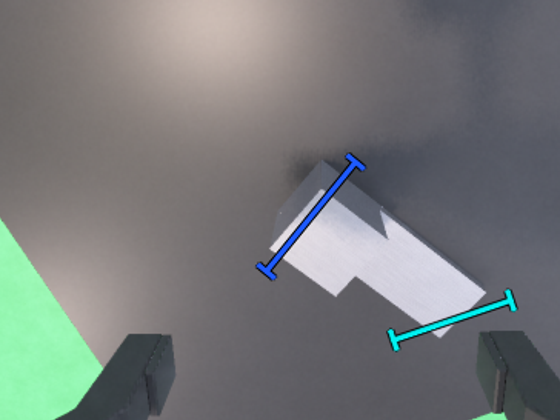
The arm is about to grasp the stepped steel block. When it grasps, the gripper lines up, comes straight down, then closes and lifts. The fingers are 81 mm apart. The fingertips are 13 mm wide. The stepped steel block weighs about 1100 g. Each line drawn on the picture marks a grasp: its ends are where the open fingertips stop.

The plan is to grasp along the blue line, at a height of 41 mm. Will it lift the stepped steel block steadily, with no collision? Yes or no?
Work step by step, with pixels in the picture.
Open fingertips: (266, 271) and (355, 162)
Way in: clear.
The fingers overlap it by 10 mm from their tips.
Width at the pads: 43 mm
Once gripped, the pads press on it head-on.
Weight: about 1100 g
Center of mass: (353, 238), 34 mm horizontally from the middle of where it's gripped
That's more twist than the pads can resist.
Answer: No
